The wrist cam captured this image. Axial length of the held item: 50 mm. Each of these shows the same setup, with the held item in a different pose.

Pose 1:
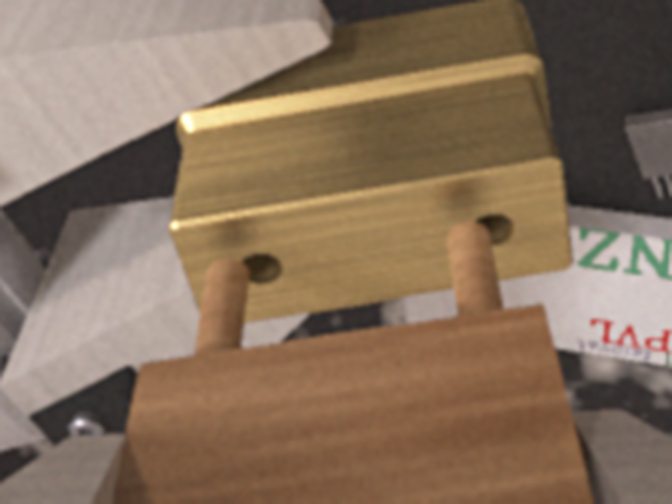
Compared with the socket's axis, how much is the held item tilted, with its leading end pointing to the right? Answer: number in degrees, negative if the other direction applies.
1

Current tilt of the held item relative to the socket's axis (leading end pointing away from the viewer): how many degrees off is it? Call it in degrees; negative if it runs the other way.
3

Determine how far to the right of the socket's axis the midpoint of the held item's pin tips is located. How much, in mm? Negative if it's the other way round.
-3.4

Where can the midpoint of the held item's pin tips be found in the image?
(347, 253)

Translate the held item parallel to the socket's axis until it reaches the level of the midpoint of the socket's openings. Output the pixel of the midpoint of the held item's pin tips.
(347, 236)

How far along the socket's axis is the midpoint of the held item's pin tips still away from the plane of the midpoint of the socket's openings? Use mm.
2.4 mm

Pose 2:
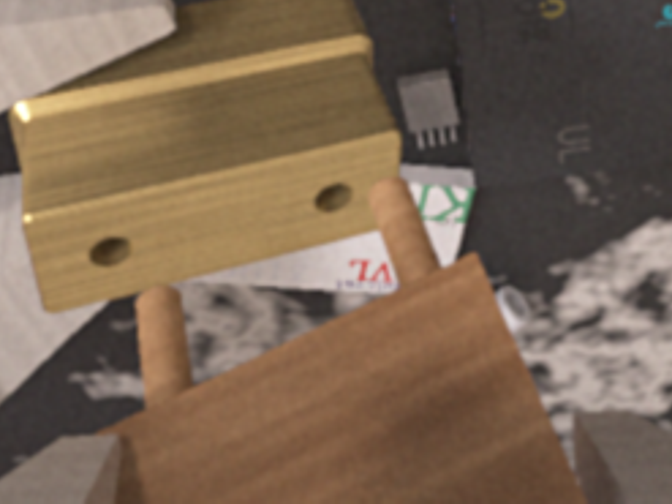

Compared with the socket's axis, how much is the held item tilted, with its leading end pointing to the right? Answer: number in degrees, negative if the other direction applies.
1

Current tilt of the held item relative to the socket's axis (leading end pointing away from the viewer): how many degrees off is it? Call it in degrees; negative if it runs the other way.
0

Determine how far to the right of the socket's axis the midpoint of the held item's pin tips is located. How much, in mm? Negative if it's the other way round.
5.1

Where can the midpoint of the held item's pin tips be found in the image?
(274, 241)

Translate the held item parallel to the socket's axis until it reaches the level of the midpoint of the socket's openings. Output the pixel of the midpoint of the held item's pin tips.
(255, 169)

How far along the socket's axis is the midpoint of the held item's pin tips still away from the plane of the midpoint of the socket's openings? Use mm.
11.0 mm

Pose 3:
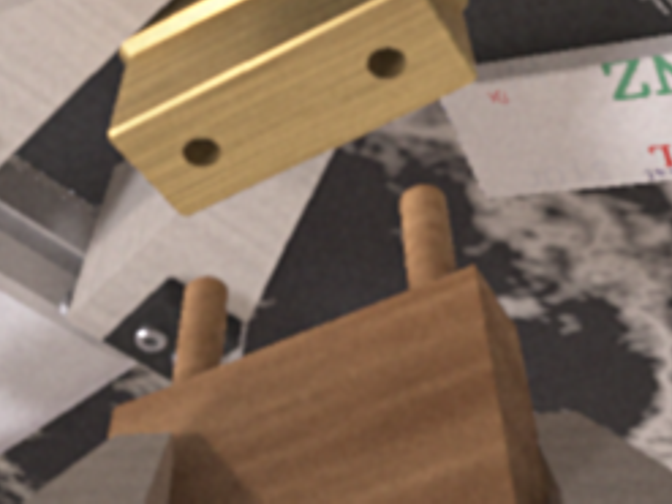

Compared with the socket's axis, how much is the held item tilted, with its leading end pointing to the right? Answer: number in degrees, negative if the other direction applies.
1

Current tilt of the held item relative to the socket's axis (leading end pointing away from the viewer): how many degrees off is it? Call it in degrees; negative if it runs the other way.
0

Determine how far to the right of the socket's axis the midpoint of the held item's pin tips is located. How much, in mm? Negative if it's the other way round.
2.6

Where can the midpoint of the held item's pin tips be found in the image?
(312, 243)

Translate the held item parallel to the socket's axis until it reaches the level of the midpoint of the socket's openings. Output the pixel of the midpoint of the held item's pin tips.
(312, 127)

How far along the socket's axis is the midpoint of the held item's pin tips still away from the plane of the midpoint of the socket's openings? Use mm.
19.3 mm

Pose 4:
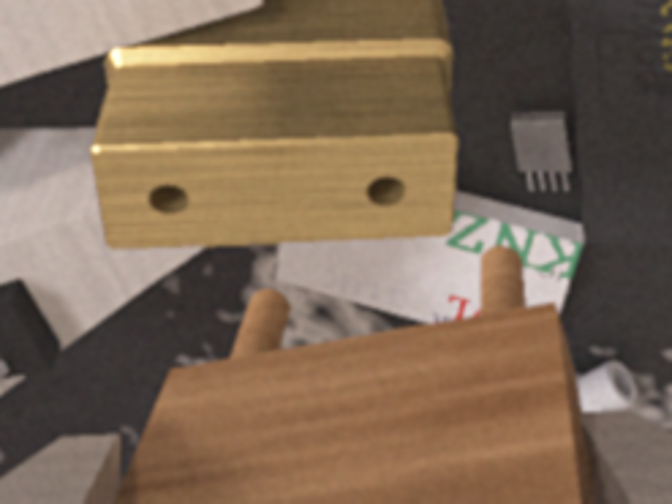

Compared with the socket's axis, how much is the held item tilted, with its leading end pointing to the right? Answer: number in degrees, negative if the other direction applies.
9

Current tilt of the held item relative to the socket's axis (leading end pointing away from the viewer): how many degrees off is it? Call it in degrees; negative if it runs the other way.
16

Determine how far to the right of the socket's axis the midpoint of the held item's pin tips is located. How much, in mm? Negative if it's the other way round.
13.2

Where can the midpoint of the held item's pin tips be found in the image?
(384, 283)

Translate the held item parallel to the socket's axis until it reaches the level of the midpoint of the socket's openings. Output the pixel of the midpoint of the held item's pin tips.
(377, 191)

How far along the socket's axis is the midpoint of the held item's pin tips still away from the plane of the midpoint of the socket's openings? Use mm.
14.4 mm

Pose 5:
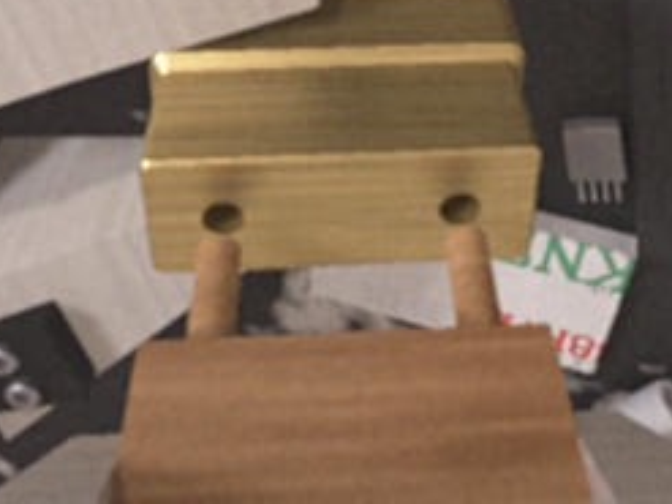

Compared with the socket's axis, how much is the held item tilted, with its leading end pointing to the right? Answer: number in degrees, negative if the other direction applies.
0

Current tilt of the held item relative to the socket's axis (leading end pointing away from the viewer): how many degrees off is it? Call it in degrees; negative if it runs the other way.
0

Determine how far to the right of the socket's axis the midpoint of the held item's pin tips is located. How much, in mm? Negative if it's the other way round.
0.0

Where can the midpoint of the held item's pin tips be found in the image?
(343, 241)

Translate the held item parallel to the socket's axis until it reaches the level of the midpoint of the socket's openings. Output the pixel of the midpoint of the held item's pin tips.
(342, 214)

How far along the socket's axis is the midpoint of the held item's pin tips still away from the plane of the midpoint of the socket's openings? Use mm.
4.2 mm

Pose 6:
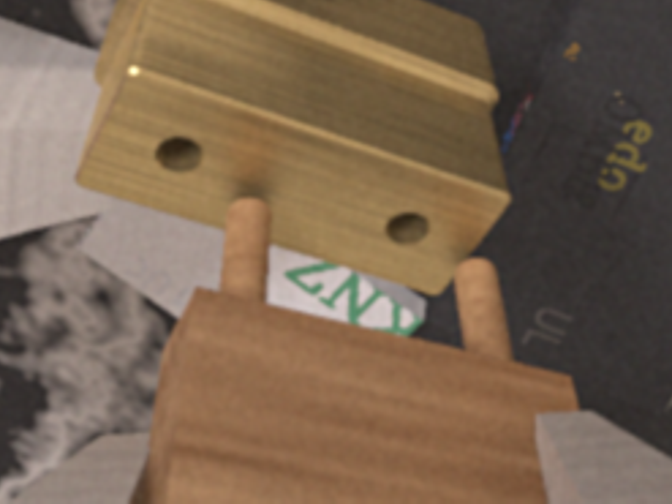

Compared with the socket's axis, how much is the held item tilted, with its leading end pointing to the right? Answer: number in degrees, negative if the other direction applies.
0

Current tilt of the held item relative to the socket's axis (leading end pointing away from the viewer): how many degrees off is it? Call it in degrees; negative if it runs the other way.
0

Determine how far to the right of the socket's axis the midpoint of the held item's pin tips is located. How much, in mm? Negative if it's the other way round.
7.8

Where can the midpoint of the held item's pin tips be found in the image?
(365, 240)

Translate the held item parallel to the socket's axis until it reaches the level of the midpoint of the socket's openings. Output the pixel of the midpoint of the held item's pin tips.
(364, 233)

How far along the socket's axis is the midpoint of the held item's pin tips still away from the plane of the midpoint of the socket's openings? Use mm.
1.0 mm
